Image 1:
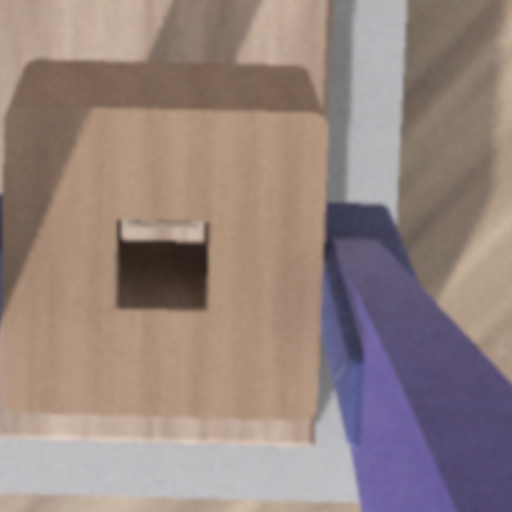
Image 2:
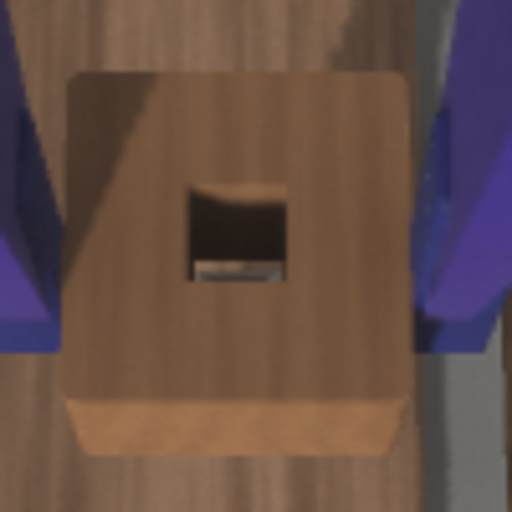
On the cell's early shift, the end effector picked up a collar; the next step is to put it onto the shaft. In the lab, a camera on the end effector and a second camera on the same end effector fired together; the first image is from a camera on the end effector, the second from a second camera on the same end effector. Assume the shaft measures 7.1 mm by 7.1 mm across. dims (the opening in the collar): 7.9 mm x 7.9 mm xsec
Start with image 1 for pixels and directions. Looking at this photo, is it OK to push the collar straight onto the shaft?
Yes. It's lined up and straight, so slide it straight on.
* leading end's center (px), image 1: (163, 200)
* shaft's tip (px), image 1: (163, 194)
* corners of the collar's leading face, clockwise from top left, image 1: (23, 58), (310, 64), (300, 339), (21, 331)
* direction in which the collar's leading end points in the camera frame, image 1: [0.02, -0.18, 0.98]
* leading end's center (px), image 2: (238, 304)
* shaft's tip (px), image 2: (237, 307)
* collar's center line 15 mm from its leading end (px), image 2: (237, 249)
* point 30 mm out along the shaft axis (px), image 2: (234, 191)
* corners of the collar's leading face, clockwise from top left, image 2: (86, 158), (391, 158), (396, 456), (79, 456)
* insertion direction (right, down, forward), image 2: [0.00, 0.24, 0.97]
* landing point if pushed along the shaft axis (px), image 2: (238, 309)
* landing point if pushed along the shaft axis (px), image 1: (163, 195)
